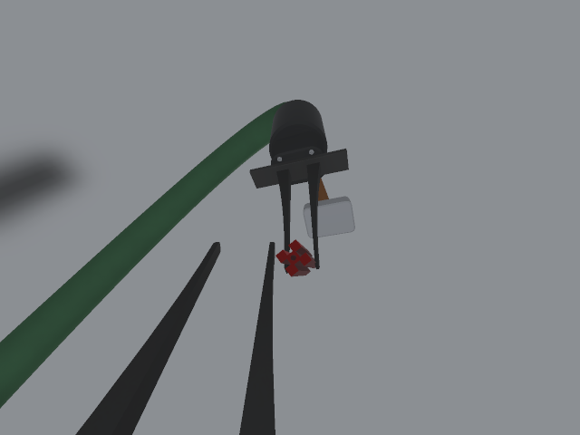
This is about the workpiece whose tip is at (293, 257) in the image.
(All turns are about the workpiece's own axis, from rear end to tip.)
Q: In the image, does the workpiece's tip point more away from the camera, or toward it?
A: toward
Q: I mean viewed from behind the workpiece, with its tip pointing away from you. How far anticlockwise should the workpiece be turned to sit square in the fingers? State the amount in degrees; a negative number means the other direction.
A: +30
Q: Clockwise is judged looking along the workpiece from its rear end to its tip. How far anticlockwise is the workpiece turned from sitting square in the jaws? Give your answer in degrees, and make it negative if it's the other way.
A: -30
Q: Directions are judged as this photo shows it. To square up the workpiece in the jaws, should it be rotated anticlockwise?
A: no
